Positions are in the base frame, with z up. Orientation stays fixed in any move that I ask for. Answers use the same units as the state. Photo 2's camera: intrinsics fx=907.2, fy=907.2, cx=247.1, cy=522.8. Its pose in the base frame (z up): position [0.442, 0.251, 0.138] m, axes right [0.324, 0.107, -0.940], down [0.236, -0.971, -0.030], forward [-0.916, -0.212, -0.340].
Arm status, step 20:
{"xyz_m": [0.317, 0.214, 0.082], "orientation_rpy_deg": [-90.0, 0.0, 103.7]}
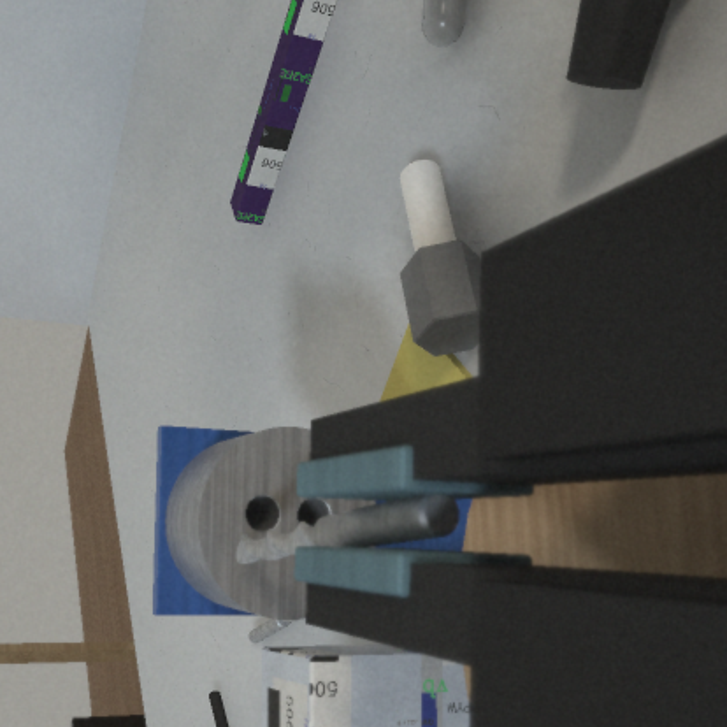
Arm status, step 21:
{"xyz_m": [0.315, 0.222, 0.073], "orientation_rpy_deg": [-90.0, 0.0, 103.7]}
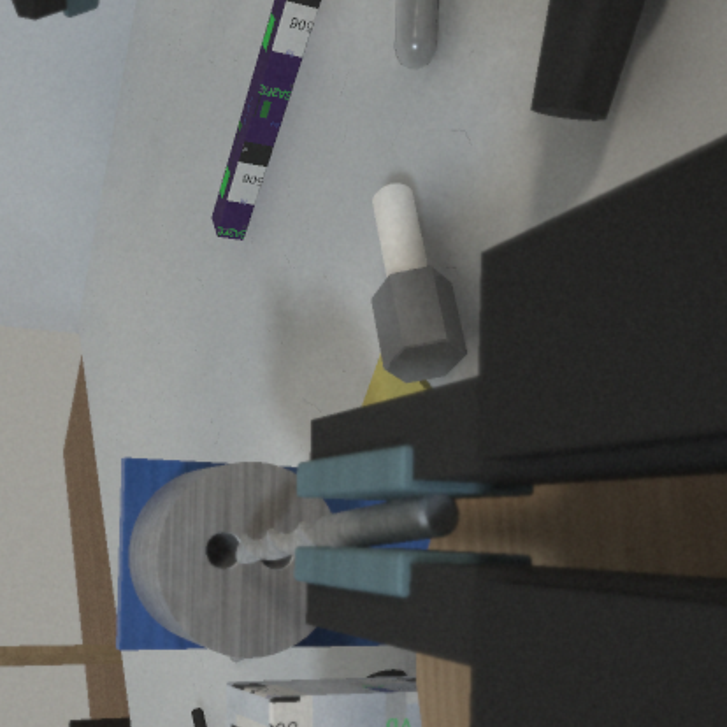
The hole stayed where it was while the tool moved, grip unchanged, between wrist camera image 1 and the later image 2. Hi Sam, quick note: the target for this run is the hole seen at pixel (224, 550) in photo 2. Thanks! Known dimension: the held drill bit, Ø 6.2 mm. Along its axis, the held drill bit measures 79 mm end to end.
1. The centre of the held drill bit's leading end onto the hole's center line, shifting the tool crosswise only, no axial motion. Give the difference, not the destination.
[0.000, 0.000, 0.002]

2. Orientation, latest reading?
[-90.0, 0.0, 103.7]

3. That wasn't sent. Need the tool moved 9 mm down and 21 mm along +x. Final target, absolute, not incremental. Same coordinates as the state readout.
[0.336, 0.222, 0.064]
